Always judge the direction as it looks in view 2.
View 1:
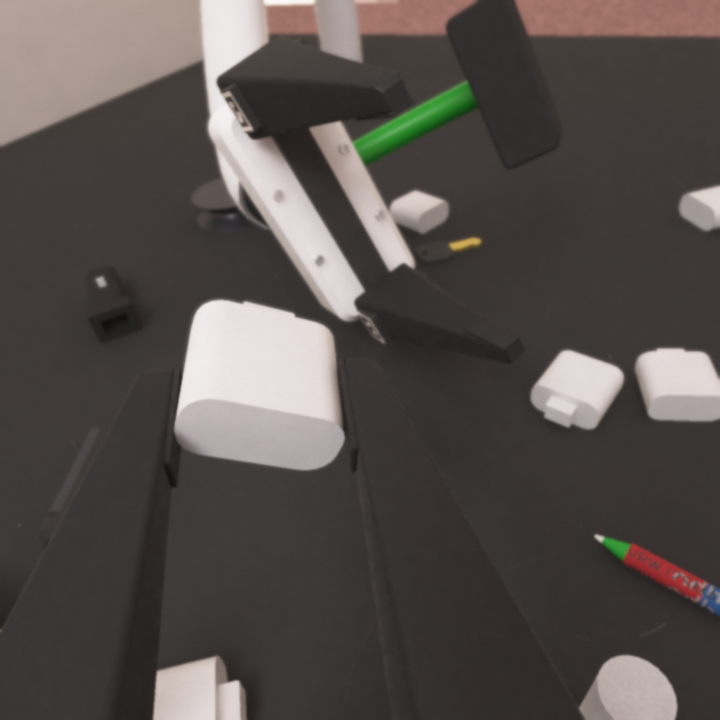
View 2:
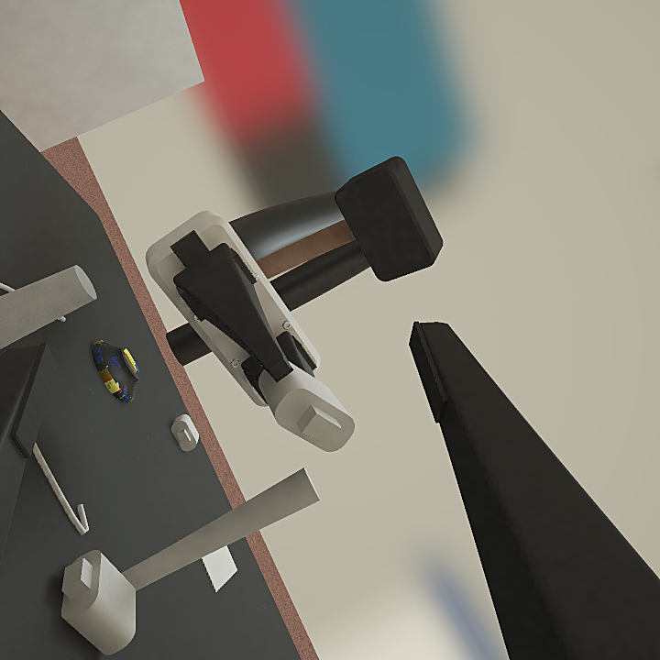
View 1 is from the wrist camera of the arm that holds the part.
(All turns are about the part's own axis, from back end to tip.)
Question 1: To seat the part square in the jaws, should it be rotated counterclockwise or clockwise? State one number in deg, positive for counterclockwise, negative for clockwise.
-19
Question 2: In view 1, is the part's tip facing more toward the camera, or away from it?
away
